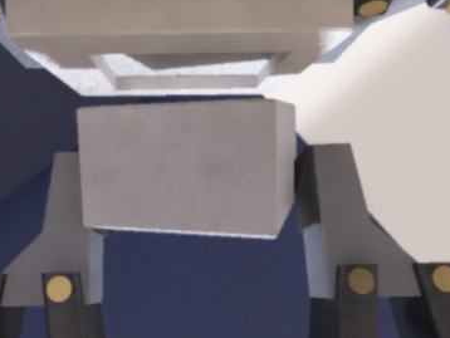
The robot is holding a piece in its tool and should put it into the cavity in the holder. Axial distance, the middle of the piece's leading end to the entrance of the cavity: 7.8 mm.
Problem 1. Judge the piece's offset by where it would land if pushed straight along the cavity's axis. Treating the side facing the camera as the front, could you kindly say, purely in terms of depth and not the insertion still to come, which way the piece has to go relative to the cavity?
Toward the back

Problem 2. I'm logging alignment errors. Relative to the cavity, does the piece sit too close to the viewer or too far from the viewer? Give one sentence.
It sits too close to the viewer.

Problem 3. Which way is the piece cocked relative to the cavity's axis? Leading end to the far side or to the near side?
Near side

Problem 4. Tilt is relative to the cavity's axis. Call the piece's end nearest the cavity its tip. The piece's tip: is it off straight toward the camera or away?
Toward, by 6°.

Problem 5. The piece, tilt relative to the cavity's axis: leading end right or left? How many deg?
Left, 1°

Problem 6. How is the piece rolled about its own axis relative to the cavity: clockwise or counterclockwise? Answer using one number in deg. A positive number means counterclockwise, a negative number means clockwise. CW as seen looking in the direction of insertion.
+19

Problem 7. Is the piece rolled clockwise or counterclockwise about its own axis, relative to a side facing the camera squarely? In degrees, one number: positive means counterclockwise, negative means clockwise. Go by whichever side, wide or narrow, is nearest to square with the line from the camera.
+17

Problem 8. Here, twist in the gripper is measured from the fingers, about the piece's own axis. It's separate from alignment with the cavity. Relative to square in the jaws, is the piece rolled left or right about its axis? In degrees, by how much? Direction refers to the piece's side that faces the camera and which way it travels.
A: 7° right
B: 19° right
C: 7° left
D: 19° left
D

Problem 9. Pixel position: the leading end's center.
[198, 105]

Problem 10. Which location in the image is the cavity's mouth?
[187, 74]

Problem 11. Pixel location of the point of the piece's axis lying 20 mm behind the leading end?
[201, 199]

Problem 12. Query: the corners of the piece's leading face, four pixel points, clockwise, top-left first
[80, 107], [273, 97], [293, 103], [153, 109]

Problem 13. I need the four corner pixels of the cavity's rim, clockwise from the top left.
[87, 54], [292, 51], [256, 88], [116, 90]

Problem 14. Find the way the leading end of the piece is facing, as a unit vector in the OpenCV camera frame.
[-0.03, -0.99, -0.11]

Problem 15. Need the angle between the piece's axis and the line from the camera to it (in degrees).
88°

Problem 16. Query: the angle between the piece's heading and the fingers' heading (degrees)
21°

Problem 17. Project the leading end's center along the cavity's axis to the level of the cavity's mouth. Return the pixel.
[198, 67]

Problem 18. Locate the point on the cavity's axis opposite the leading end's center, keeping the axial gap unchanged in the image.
[187, 109]
